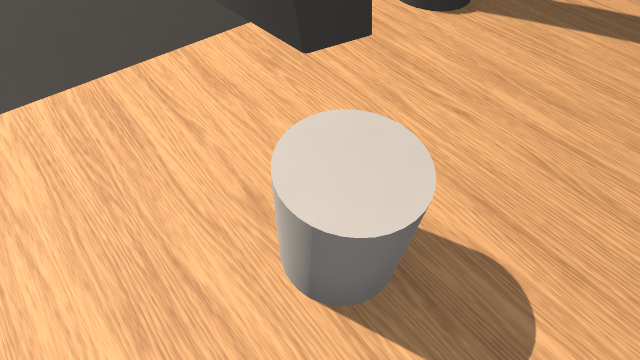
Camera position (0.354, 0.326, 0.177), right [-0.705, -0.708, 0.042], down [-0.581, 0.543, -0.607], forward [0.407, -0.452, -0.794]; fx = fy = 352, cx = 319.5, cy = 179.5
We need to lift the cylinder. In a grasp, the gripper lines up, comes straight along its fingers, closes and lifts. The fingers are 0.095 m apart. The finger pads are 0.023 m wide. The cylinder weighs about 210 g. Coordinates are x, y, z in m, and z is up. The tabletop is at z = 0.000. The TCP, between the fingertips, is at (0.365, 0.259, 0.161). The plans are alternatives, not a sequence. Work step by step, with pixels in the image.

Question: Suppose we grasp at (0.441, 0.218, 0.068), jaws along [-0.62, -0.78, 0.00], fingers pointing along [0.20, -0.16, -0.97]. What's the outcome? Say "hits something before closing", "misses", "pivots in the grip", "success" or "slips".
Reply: Open fingertips: (242, 94) and (436, 87)
Their height above the table: 0.068 m
Way in: clear.
Between the pads: nothing. They close 0.004 m to the side of it.
Answer: misses

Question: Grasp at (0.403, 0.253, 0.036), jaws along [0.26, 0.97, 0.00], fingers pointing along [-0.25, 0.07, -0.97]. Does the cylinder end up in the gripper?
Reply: Open fingertips: (249, 262) and (422, 179)
Their height above the table: 0.036 m
Way in: clear.
The fingers overlap it by 0.040 m from their tips.
Width at the pads: 0.064 m
Once gripped, the pads press on it head-on.
Weight: about 210 g
Center of mass: (344, 212)
The pads can hold that.
Answer: Yes.

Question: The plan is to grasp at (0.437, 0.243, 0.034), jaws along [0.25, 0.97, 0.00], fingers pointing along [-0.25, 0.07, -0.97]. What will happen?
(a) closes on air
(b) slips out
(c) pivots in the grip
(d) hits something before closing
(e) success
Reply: Open fingertips: (223, 205) and (382, 137)
Their height above the table: 0.034 m
Way in: clear.
The fingers overlap it by 0.036 m from their tips.
They meet a corner or a slope.
That's too steep for friction to hold.
Answer: b
